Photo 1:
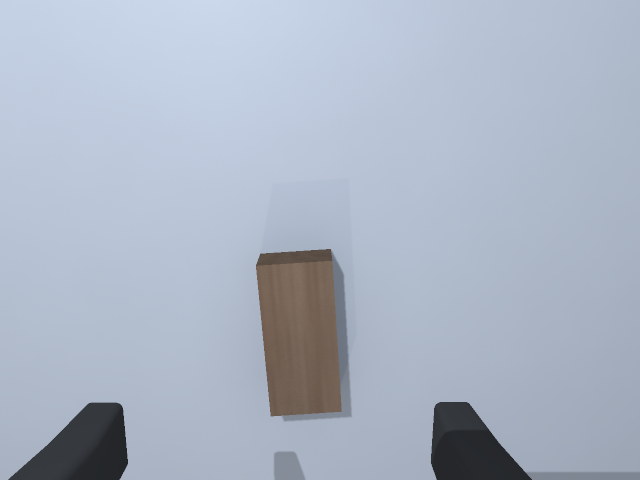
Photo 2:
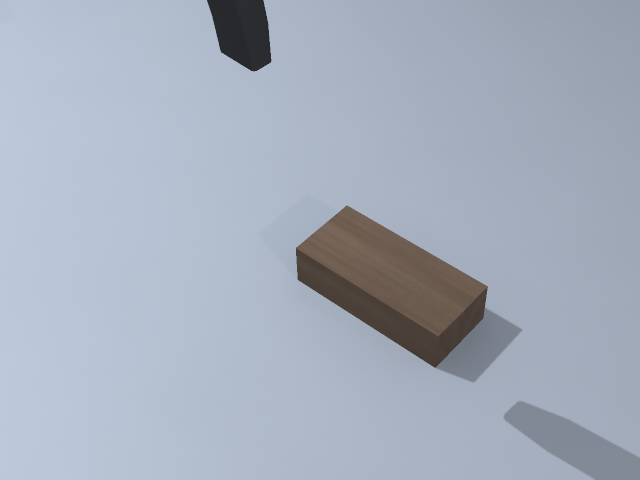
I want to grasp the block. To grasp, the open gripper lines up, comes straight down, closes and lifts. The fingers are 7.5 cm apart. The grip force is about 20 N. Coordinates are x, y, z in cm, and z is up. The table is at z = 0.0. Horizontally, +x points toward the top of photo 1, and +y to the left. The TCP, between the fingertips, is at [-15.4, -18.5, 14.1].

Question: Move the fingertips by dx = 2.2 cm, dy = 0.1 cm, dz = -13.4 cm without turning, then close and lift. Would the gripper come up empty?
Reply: Yes.
